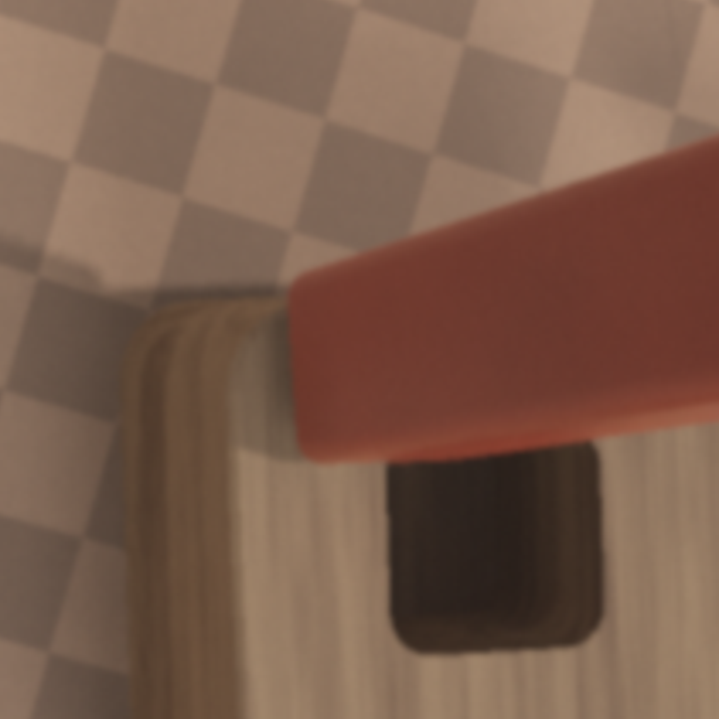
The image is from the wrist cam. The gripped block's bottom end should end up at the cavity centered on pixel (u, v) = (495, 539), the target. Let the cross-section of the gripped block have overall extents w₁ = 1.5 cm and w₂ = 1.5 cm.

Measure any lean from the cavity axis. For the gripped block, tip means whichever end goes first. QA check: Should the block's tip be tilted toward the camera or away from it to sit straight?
The tip should be tilted 4° away from the camera.

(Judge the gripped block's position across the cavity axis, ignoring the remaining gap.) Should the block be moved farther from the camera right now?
Yes

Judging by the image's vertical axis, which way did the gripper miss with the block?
Up

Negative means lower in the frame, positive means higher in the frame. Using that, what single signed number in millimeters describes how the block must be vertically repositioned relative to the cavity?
-12.0 mm

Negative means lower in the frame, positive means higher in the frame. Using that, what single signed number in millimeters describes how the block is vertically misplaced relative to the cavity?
+12.0 mm

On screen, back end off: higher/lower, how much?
Higher, 7°

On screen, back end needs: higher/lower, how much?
Lower, 7°
